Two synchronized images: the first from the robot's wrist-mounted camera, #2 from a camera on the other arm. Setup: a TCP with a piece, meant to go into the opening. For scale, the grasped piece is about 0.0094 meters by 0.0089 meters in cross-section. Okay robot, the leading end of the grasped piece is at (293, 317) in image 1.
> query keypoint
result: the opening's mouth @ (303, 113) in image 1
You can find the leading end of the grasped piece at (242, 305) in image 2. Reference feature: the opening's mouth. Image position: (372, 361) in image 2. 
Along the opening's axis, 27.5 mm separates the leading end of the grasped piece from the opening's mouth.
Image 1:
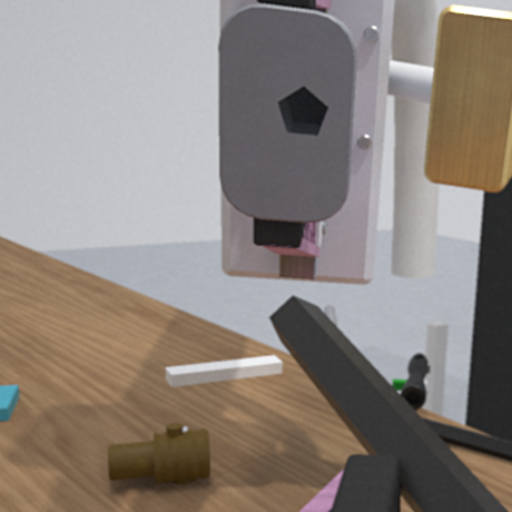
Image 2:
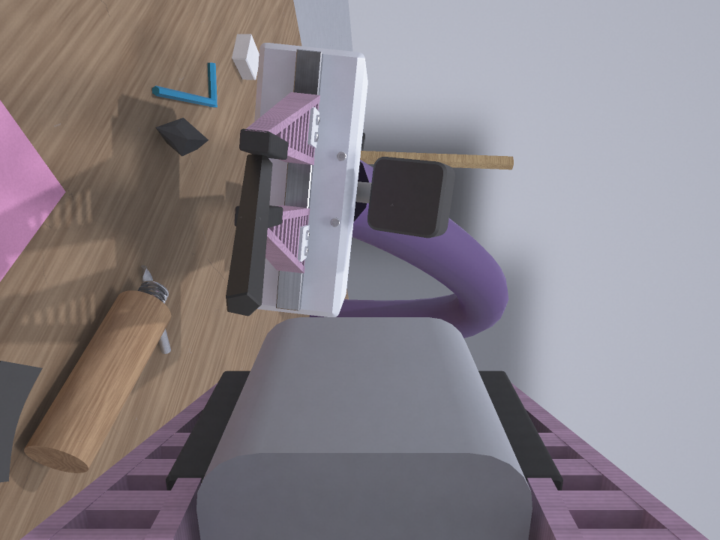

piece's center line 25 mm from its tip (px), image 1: (352, 387)
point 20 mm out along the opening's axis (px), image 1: (296, 126)
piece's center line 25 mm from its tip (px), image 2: (249, 242)
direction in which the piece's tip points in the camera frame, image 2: [0.09, 0.69, -0.71]
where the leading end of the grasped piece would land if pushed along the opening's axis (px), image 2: (210, 356)
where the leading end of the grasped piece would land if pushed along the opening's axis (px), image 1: (302, 270)
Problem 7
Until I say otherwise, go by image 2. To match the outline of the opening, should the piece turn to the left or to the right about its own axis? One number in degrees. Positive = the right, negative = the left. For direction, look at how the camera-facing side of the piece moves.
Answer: -6
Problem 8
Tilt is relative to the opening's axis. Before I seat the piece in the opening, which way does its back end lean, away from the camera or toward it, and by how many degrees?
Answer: Toward the camera, by 23 degrees.
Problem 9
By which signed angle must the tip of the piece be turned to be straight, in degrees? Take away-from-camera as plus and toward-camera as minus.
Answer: -23°
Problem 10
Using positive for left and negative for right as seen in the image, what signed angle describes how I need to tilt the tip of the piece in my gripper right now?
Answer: 13°
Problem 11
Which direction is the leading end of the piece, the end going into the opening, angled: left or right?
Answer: right
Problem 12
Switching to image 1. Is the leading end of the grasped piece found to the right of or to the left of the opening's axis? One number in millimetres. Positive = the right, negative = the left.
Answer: -3
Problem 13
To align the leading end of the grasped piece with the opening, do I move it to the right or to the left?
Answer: right
